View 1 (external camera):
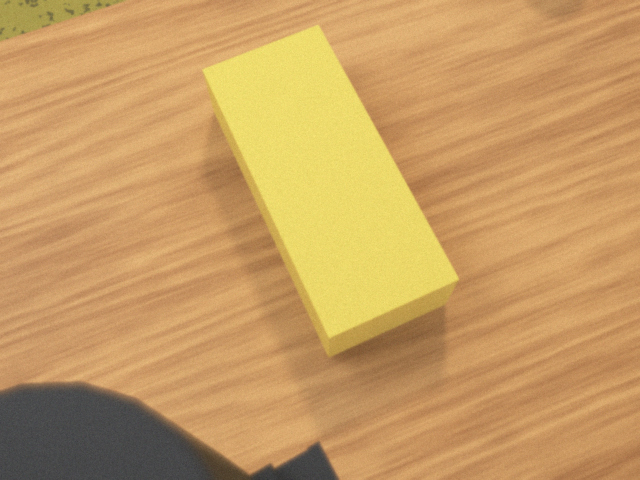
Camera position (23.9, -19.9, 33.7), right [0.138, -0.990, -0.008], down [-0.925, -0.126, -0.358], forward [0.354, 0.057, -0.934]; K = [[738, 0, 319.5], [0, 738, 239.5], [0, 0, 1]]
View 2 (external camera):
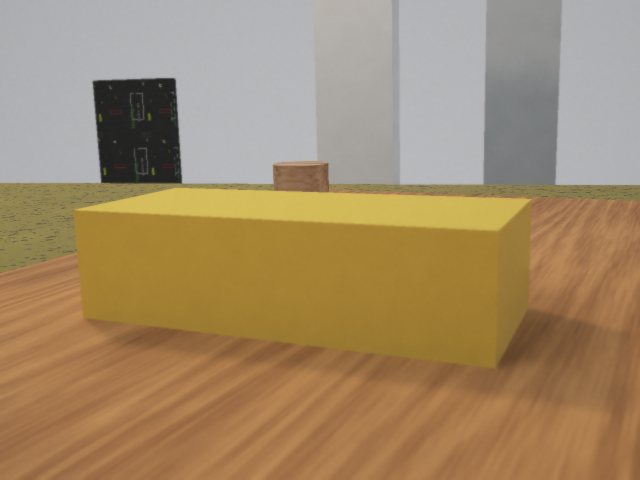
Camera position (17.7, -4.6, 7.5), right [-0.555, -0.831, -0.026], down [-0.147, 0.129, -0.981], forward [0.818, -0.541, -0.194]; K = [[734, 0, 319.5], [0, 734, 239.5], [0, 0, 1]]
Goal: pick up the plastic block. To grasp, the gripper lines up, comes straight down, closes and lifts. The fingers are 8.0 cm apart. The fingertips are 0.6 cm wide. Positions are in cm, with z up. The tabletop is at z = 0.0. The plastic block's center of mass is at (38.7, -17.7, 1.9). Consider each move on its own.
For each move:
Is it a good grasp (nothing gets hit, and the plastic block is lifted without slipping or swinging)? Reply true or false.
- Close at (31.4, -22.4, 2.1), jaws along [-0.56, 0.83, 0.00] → false
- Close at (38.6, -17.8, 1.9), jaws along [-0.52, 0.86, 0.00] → true
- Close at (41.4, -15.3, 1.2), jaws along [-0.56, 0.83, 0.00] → true
